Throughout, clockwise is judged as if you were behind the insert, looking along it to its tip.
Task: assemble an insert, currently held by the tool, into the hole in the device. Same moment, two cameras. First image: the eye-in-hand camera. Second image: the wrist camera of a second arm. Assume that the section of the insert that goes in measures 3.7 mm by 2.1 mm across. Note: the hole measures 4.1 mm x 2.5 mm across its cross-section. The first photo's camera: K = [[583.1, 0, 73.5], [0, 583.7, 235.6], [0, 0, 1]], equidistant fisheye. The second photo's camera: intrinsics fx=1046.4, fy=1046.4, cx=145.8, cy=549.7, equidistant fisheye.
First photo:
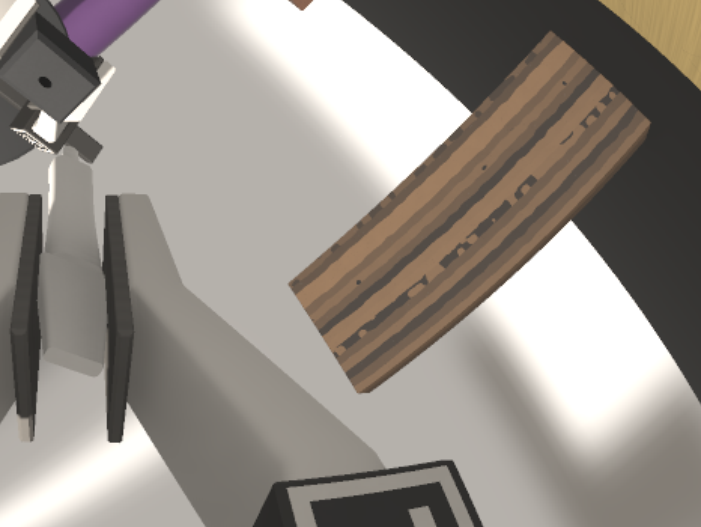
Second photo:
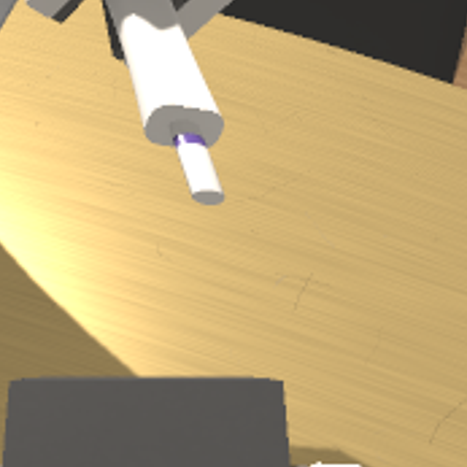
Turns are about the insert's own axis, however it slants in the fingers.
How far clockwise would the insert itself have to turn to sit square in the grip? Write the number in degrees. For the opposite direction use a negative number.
-24
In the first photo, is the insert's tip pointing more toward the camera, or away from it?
away
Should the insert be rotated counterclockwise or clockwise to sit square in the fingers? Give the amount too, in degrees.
counterclockwise, 24 deg
